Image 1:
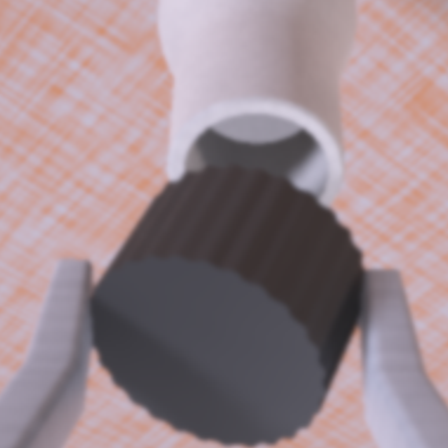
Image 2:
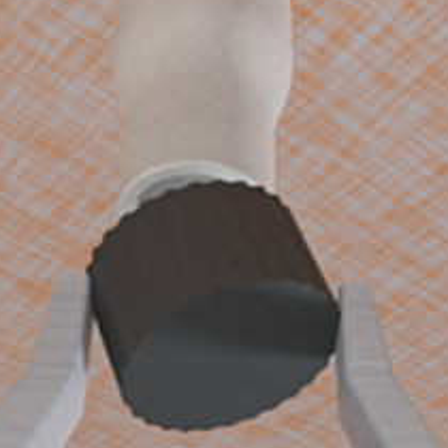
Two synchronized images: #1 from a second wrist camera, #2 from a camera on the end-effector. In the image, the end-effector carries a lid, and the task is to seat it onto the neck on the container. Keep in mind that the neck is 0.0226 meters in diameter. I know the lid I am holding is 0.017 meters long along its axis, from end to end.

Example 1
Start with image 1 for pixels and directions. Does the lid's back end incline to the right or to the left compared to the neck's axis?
left

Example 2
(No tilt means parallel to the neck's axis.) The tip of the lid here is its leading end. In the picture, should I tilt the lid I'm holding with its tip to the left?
Yes

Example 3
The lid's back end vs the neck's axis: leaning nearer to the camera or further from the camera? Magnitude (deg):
2° nearer

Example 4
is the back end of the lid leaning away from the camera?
no

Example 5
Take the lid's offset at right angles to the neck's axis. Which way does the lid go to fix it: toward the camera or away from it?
Toward the camera, 4.6 mm.

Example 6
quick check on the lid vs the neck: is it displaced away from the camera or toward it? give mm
away from the camera, 4.6 mm
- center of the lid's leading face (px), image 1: [254, 263]
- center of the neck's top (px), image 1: [256, 172]
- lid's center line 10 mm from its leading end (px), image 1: [225, 316]
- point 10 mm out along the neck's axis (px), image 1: [255, 224]
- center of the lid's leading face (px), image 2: [192, 261]
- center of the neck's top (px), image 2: [195, 222]
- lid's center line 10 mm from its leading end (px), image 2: [216, 317]
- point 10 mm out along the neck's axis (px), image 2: [193, 274]
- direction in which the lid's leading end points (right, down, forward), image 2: [-0.33, -0.76, 0.55]
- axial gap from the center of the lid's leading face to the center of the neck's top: 12.0 mm
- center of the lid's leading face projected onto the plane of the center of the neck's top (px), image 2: [195, 198]
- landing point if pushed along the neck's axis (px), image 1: [255, 200]
